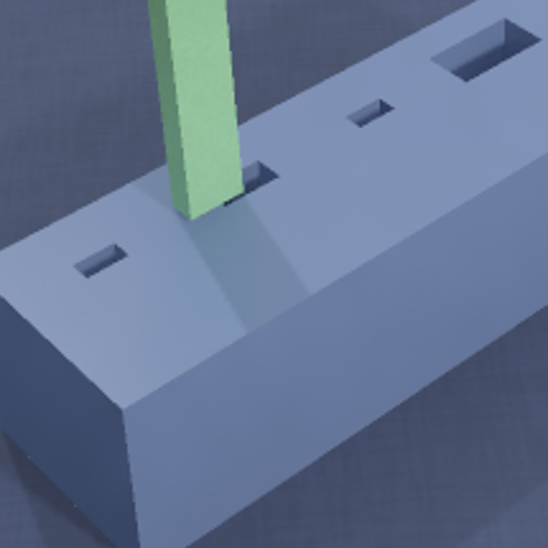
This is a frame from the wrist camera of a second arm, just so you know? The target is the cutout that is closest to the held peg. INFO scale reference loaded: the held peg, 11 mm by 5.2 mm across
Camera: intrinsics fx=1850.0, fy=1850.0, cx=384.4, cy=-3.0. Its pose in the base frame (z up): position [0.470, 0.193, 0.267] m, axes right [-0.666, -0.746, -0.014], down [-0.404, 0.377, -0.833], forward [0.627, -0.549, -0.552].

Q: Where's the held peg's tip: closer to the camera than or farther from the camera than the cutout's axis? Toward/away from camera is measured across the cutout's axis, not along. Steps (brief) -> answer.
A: Tip at [208, 201], cutout at [242, 183]
Gap along the axis ≈ 0.2 mm
Pushed straight in, it lands at [208, 202]
Its miss has a component of 16.5 px closer to the camera
Scale that way ≈ 3.74 px/mm
Offset = 16.5 / 3.74 = 4.4 mm
Answer: closer
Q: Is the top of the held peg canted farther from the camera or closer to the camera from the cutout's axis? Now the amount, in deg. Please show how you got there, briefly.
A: If it were straight, the held peg would be seen about 50° from end-on
It's seen about 52° from end-on
Its top leans 52 - 50 = 2° farther from the camera, so its tip points closer to the camera
Answer: 2 degrees farther
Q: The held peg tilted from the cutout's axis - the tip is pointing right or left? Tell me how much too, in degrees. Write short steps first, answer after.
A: Tip at [208, 201]
30 mm back along its center line: [192, 54]
If it were straight, that would be at [195, 56]
The difference has a component of 3.3 px left
At about 6.27 px/mm, that's 3.3 / 6.27 = 0.5 mm
Its top leans asin(0.5 / 30) = 1° that way, so its tip points right
Answer: 1 degree right
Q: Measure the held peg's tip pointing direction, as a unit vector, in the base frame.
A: [-0.03, 0.00, -1.00]
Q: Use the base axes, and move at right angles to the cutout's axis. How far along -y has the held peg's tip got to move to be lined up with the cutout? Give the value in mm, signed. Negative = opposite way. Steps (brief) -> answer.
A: Move right ≈ 5.9 mm, along [-0.57, -0.82, 0.00]
Move farther from the camera ≈ 4.4 mm, along [0.82, -0.57, 0.00]
y: 5.9 × -0.82 + 4.4 × -0.57 = -7.3 mm
Answer: +7.3
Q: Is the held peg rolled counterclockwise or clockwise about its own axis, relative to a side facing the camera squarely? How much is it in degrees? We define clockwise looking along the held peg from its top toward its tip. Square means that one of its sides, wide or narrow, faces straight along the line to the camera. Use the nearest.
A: 33 degrees counterclockwise
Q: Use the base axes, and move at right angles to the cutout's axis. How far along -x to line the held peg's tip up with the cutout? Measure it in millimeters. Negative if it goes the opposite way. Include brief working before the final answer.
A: Move right ≈ 5.9 mm, along [-0.57, -0.82, 0.00]
Move farther from the camera ≈ 4.4 mm, along [0.82, -0.57, 0.00]
x: 5.9 × -0.57 + 4.4 × 0.82 = 0.2 mm
Answer: -0.2
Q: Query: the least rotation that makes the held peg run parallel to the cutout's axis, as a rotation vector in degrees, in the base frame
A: [0, -2, 0]
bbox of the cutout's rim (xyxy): [203, 160, 280, 206]
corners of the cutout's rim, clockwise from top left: [203, 189], [258, 160], [280, 176], [225, 206]
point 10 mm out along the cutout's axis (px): [238, 136]
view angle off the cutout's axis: 51 degrees
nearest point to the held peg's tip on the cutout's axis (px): [242, 182]
